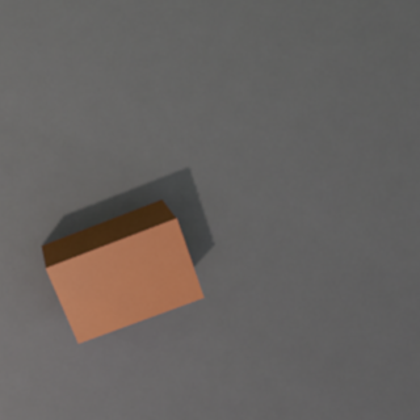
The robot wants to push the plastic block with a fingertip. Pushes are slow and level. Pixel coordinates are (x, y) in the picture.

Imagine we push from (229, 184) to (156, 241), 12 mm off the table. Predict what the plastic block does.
It slides along with almost no turn.
